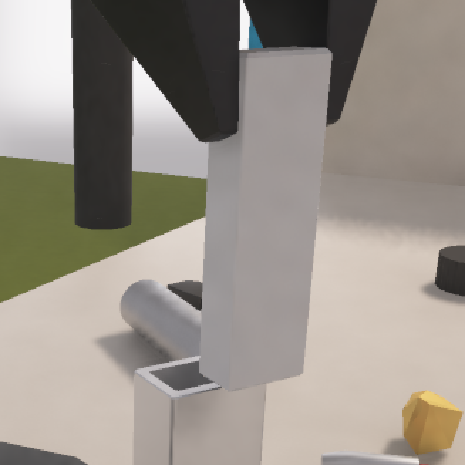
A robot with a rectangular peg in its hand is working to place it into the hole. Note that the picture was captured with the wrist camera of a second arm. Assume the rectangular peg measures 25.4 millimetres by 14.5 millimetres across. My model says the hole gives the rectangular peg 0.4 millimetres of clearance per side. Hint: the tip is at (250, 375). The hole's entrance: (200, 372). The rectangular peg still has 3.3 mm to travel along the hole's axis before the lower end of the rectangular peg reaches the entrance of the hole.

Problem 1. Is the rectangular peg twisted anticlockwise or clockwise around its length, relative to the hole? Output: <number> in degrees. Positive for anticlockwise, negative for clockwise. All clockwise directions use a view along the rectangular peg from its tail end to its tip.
-1
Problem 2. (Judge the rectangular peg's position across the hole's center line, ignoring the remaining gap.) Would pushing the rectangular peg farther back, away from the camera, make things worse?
No
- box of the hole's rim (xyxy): [148, 355, 252, 391]
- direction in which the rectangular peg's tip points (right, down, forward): [0.03, 0.93, 0.36]
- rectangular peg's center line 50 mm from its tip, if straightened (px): (262, 199)
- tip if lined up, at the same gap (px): (200, 362)
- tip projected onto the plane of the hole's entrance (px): (249, 386)
